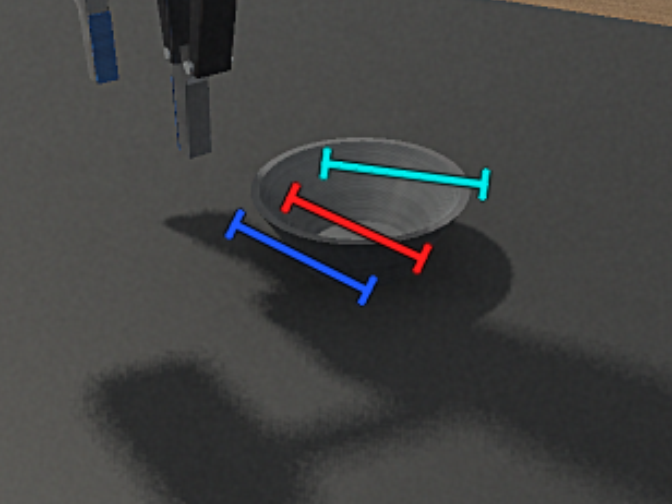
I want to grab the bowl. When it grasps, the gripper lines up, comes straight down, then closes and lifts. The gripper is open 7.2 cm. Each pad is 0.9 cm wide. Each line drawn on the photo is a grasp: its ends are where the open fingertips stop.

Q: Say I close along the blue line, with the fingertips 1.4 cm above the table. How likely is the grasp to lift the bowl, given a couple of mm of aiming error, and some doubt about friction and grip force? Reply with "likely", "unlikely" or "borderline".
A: unlikely
